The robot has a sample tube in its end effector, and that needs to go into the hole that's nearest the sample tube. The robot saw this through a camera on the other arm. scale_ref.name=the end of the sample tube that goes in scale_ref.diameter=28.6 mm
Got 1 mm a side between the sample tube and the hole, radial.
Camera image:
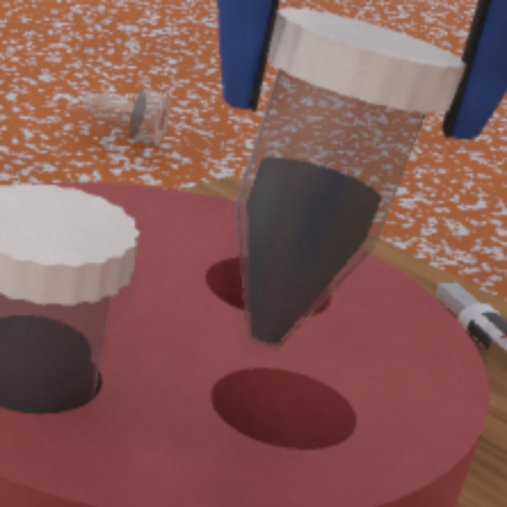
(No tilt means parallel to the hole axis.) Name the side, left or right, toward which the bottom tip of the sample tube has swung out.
left

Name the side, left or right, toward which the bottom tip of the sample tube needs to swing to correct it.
right

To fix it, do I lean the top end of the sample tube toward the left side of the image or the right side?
Left side

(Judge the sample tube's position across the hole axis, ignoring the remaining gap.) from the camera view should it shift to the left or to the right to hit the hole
to the right

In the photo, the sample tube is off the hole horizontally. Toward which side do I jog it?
The right side

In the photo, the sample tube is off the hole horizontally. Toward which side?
The left side

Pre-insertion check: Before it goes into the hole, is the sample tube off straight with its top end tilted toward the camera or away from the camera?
Its top end is tilted 9° away from the camera.

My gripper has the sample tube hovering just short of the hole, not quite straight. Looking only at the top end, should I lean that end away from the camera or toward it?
Toward the camera.
